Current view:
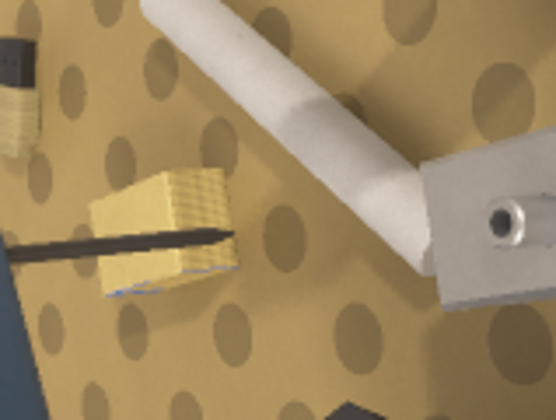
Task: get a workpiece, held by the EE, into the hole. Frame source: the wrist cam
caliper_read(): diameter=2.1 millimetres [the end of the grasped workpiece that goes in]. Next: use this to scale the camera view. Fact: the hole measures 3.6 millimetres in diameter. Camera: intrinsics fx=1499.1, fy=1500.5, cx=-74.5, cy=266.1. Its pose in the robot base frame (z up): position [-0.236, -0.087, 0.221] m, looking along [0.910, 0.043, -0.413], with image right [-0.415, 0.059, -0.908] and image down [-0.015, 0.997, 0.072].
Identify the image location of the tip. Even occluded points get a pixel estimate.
(235, 233)
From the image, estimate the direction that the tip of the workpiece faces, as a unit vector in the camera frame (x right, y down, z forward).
[0.92, -0.09, 0.38]
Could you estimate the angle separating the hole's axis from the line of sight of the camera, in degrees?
45
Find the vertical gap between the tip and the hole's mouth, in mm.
38
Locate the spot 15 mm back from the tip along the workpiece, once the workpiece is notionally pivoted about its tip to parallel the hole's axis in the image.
(123, 242)
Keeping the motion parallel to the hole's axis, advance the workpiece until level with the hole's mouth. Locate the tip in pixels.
(484, 214)
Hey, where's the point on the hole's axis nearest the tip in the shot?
(250, 243)
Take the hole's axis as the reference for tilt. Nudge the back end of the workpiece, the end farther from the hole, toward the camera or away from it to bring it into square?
Toward the camera
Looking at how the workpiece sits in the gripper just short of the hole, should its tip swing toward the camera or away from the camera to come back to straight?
Its tip should swing 2° away from the camera.
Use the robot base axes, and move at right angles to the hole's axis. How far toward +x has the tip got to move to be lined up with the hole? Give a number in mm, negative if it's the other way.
-3
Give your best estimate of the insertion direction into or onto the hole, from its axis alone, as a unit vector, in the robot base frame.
[0.00, 0.00, -1.00]
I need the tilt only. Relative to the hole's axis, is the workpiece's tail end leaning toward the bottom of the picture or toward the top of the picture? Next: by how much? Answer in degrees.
1 deg down
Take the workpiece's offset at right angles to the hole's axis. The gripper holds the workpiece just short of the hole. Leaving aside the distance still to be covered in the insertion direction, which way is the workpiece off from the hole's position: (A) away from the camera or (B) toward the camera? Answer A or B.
A
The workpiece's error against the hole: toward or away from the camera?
Away
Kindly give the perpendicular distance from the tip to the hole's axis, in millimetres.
3
